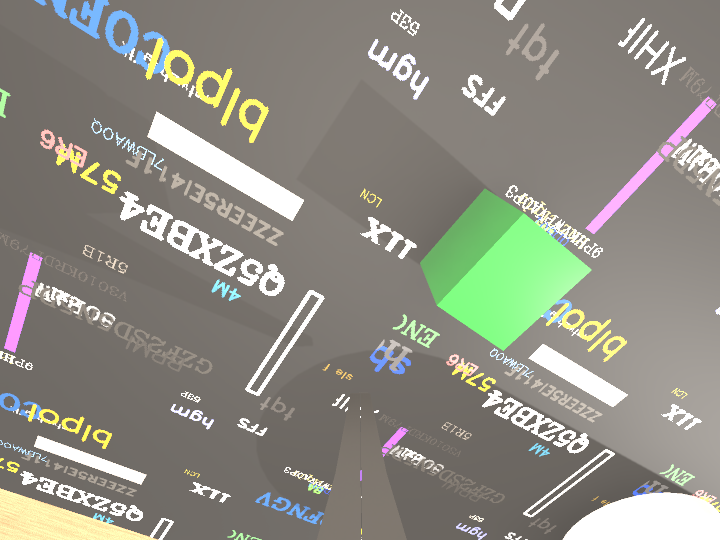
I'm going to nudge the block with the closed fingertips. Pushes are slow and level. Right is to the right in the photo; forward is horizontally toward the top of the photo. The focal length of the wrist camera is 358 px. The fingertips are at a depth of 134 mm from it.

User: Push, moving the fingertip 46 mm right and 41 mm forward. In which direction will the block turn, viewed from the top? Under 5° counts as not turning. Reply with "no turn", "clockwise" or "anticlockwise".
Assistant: anticlockwise

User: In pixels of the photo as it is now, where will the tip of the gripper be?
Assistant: [499, 299]
